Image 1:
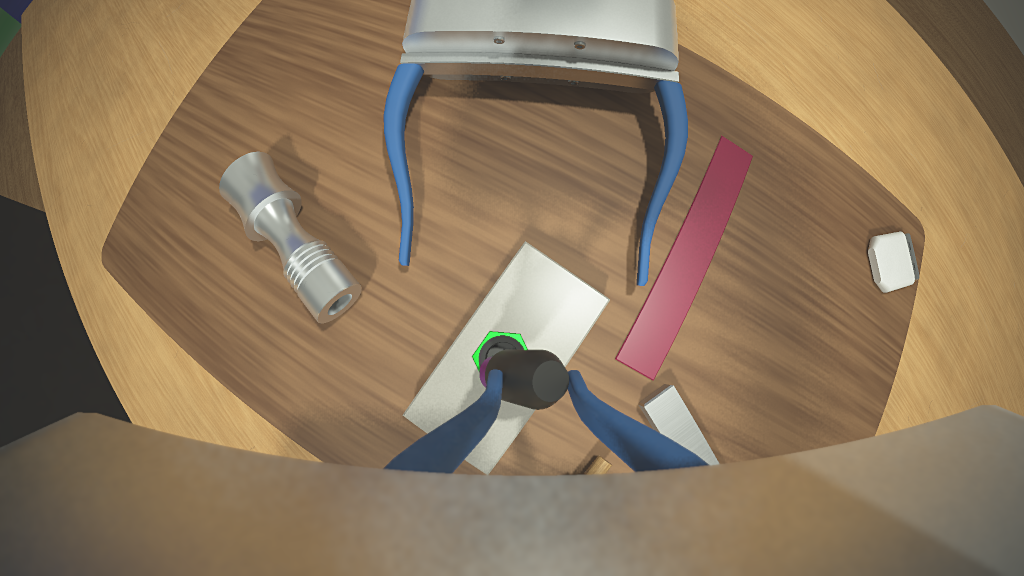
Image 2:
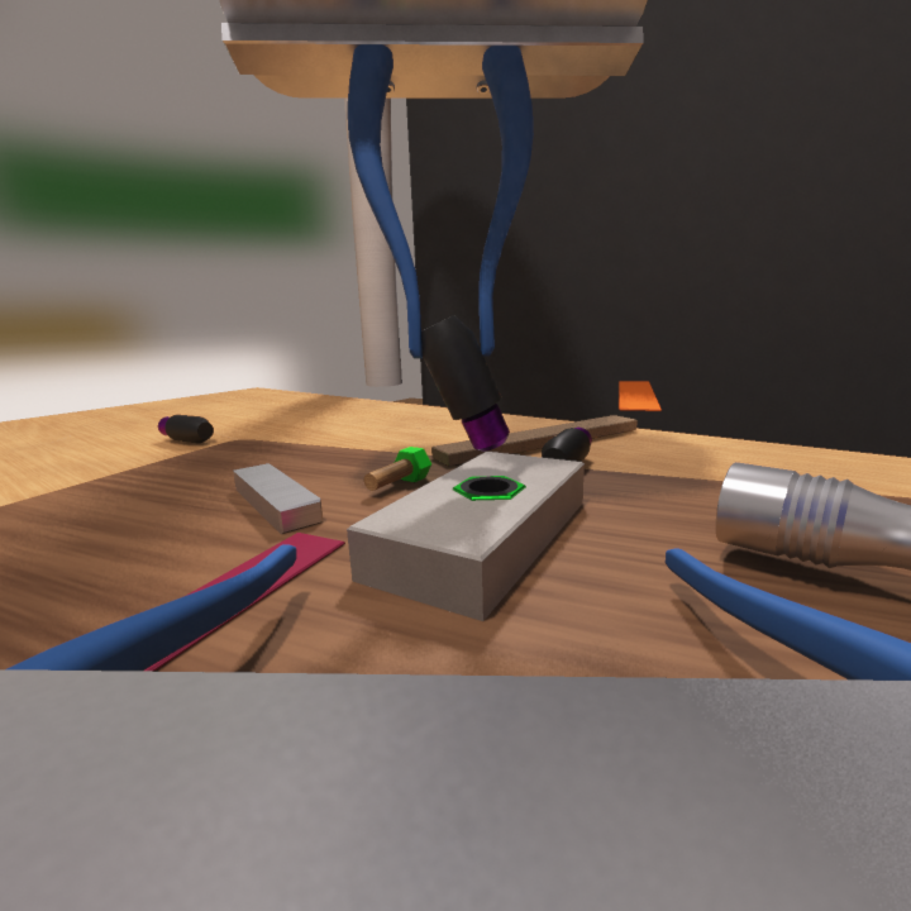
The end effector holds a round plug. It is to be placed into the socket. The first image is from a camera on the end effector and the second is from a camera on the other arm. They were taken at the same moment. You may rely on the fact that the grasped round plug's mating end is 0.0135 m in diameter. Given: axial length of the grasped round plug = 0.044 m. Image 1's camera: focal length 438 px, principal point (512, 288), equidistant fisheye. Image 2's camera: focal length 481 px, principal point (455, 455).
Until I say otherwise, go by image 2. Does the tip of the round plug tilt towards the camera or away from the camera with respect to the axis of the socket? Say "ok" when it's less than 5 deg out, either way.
ok
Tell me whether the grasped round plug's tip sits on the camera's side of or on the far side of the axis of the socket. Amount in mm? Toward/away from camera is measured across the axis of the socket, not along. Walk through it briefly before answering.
Tip at (493, 444), socket at (489, 485)
Gap along the axis ≈ 12.9 mm
Pushed straight in, it lands at (494, 480)
Its miss has a component of 5.0 px away from the camera
Scale that way ≈ 0.96 px/mm
Offset = 5.0 / 0.96 = 5.2 mm
=> 5.2 mm to the far side
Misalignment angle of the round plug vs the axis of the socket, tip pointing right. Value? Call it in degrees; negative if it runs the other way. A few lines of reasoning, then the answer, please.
Tip at (493, 444)
30 mm back along its center line: (456, 363)
If it were straight, that would be at (492, 354)
The difference has a component of 36.3 px left
At about 3.11 px/mm, that's 36.3 / 3.11 = 11.7 mm
Its rear end leans asin(11.7 / 30) = 23° that way, so its tip points right
=> 23
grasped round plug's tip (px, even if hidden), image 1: (494, 373)
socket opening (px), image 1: (502, 359)
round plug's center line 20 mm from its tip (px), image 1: (516, 376)
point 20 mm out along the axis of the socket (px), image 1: (501, 360)
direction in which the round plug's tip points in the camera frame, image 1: [-0.39, 0.12, 0.91]
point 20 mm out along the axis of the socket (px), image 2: (488, 427)
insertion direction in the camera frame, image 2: [0.04, 0.96, 0.27]
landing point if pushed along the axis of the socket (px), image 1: (496, 371)
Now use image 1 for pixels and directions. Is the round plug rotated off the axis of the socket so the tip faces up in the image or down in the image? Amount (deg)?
0 deg
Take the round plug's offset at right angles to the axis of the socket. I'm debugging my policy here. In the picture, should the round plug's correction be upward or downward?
Upward
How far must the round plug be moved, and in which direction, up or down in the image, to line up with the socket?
4.9 mm up
